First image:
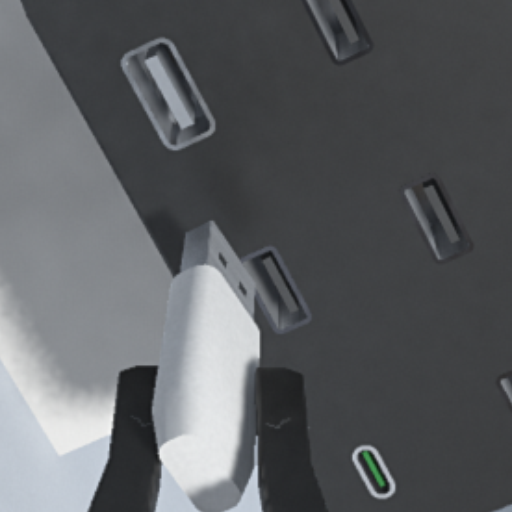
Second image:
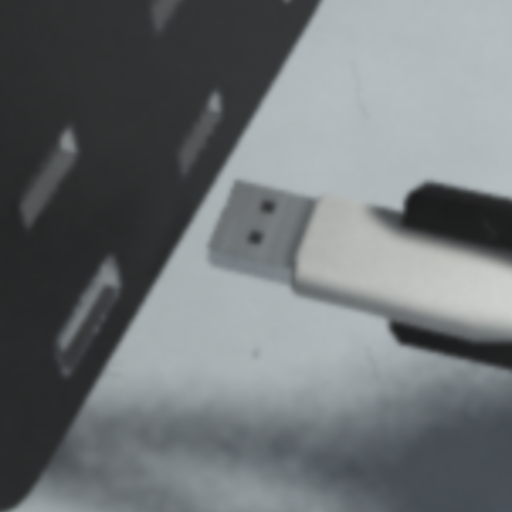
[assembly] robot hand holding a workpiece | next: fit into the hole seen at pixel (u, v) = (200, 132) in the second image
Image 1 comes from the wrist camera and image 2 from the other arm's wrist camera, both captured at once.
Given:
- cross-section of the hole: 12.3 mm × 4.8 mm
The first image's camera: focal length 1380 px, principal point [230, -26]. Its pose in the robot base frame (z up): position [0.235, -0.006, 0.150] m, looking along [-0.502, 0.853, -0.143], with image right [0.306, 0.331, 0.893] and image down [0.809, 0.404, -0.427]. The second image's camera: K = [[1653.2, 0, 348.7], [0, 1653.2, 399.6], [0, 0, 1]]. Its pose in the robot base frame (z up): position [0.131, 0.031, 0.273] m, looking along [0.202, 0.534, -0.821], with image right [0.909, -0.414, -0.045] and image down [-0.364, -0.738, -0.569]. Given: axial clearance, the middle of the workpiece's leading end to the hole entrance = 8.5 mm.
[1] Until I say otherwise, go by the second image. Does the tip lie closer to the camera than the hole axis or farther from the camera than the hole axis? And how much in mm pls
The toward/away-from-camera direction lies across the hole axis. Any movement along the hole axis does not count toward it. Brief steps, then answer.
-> The second image: tip at [222, 222], hole at [200, 132]
The first image: tip at [220, 258], hole at [275, 290]
Let g be the gap along the axis, d the offset away from the second image's camera, and s the offset downward in the second image
s ≈ 11.0 mm
In the second image it looks 5.8 mm out along the axis: 0.93 g + 0.37 d - 0.01 s = 5.8
In the first image it looks -4.4 mm out along the axis: 0.47 g + 0.79 d - 0.38 s = -4.4
Solving: g = 8.5 mm, d = -5.3 mm
Answer: 5.3 mm closer

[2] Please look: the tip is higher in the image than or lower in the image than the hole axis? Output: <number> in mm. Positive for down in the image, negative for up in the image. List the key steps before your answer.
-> Tip at [222, 222], hole at [200, 132]
Gap along the axis ≈ 8.5 mm
Pushed straight in, it lands at [166, 206]
Its miss has a component of 80.3 px down in the image
Scale that way ≈ 7.32 px/mm
Offset = 80.3 / 7.32 = 11.0 mm
Answer: 11.0

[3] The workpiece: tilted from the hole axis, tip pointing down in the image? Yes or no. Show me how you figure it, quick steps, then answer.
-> Tip at [222, 222]
30 mm back along its center line: [437, 275]
If it were straight, that would be at [431, 281]
The difference has a component of 6.9 px up in the image
At about 7.63 px/mm, that's 6.9 / 7.63 = 0.9 mm
Its rear end leans asin(0.9 / 30) = 2° that way, so its tip points down in the image
Answer: Yes

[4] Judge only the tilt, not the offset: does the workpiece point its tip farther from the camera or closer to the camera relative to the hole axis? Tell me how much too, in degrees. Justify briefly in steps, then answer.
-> If it were straight, the workpiece would be seen about 70° from end-on
It's seen about 76° from end-on
Its rear end leans 76 - 70 = 6° farther from the camera, so its tip points closer to the camera
Answer: 6 deg closer

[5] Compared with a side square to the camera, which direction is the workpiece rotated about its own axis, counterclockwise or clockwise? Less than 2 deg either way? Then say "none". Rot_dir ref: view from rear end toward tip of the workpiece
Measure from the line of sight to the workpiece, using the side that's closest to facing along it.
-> Clockwise

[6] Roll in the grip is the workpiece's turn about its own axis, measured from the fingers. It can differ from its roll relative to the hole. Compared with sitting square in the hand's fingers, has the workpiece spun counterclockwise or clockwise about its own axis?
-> Counterclockwise
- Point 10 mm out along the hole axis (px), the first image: [275, 324]
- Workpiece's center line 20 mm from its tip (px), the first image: [212, 346]
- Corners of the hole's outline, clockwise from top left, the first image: [241, 262], [271, 249], [308, 317], [278, 330]
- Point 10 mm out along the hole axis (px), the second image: [266, 150]
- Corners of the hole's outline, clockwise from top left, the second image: [217, 89], [220, 114], [183, 175], [179, 151]
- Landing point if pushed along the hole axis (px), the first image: [222, 231]
